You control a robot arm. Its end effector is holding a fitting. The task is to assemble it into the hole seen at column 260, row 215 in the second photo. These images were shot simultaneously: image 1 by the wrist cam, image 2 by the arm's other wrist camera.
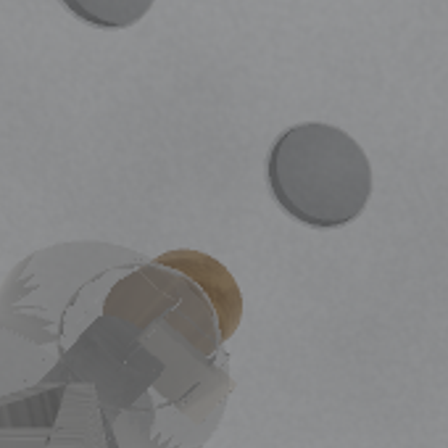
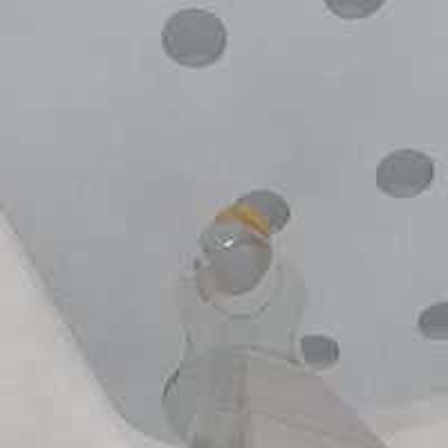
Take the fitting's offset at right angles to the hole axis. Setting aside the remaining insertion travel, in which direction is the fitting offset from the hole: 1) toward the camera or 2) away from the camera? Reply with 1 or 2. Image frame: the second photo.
1
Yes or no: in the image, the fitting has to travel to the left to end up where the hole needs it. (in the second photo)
No
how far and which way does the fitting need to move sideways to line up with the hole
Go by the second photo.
3.6 mm right
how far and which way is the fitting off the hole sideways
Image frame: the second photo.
3.6 mm left
